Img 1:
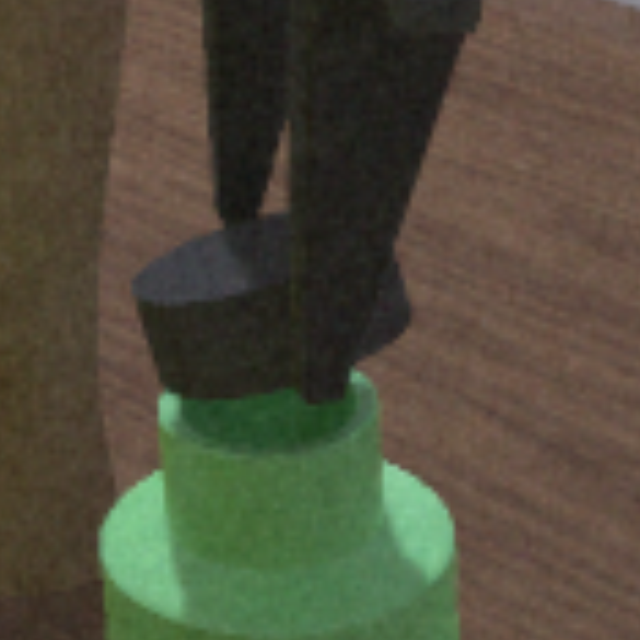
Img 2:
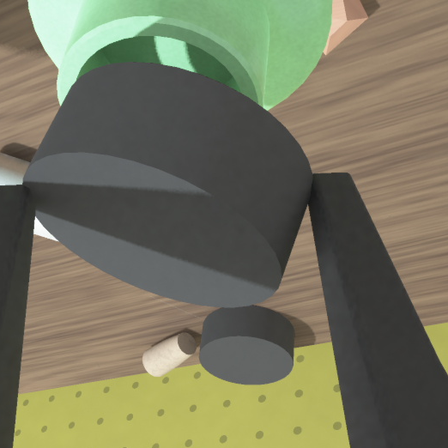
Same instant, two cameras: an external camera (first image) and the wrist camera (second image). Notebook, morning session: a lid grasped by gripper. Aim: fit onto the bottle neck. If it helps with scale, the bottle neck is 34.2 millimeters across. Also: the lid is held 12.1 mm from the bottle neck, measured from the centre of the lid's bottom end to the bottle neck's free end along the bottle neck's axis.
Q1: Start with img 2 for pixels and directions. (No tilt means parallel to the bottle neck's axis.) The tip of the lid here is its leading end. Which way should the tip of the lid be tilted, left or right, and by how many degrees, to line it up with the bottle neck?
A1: Left, 12 degrees

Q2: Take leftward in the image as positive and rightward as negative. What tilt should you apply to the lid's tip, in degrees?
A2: 12°

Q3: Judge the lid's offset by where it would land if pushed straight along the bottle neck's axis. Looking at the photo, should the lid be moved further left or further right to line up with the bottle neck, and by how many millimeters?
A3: Further left, 5.7 mm

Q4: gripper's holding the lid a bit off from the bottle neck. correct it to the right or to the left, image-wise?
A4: to the left

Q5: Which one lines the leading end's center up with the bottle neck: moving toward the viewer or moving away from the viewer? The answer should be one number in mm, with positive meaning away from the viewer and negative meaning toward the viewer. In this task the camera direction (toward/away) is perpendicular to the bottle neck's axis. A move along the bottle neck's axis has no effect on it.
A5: 2.9

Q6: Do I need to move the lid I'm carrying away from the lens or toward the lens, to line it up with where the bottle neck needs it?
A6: I need to move it away from the lens.

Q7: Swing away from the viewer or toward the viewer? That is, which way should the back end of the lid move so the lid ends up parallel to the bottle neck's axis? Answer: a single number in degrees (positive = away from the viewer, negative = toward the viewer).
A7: -13

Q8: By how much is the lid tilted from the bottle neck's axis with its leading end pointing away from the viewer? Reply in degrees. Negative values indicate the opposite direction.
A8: -13
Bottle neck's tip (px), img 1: [267, 400]
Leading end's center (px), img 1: [286, 347]
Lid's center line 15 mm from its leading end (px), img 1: [257, 255]
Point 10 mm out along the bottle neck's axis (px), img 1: [263, 343]
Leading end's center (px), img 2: [186, 152]
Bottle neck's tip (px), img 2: [158, 106]
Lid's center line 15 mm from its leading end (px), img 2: [150, 234]
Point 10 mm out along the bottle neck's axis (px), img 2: [149, 149]
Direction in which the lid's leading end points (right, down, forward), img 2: [0.36, -0.84, 0.41]
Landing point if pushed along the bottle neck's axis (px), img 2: [195, 99]
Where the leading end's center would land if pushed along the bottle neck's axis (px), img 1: [290, 417]

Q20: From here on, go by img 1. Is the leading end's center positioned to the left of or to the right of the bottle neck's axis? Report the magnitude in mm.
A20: Right, 3.4 mm

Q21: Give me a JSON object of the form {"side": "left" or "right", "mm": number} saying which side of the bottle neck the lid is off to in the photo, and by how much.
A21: {"side": "right", "mm": 3.4}
